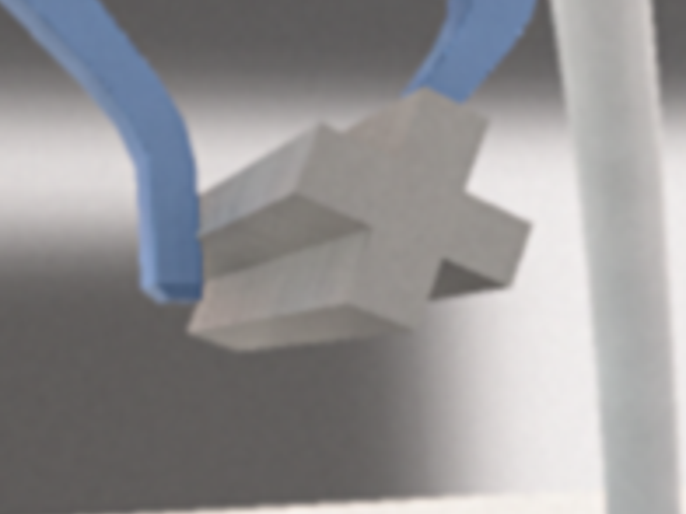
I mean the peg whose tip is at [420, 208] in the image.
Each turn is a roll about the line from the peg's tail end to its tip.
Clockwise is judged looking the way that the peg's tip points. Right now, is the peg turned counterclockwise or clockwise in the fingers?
Counterclockwise
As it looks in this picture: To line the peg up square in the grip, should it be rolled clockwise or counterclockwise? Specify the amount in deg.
22° counterclockwise
